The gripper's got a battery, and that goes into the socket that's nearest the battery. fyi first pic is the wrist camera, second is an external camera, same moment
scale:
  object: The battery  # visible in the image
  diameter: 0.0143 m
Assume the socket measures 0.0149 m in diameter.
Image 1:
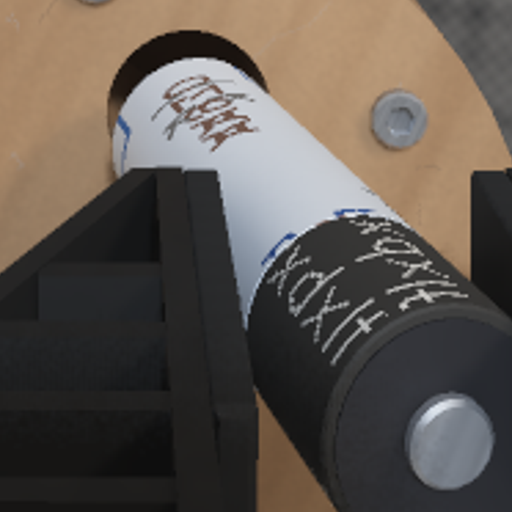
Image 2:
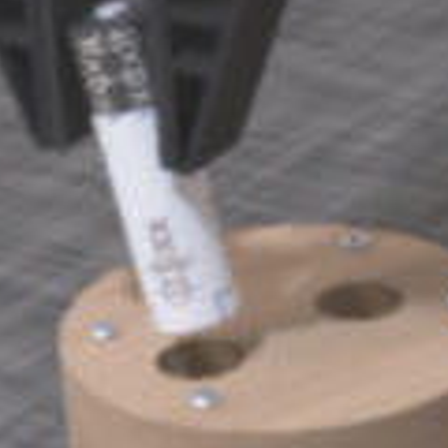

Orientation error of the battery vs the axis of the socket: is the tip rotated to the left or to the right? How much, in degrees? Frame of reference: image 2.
Right, 11 degrees
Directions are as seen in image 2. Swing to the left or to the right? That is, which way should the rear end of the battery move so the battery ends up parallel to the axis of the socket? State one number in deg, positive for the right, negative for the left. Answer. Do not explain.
11
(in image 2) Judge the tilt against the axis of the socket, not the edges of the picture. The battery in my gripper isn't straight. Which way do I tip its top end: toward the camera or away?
Toward the camera.
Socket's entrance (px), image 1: (188, 112)
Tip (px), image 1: (192, 140)
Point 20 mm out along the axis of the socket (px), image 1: (199, 192)
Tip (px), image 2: (197, 316)
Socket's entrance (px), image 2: (200, 358)
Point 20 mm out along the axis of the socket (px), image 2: (192, 245)
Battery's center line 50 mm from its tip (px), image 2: (112, 15)
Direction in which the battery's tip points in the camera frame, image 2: [0.28, 0.87, 0.40]
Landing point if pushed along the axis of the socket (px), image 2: (201, 358)
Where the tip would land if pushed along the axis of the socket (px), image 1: (188, 112)
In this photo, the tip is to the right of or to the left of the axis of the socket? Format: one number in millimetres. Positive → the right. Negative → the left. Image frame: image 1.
0
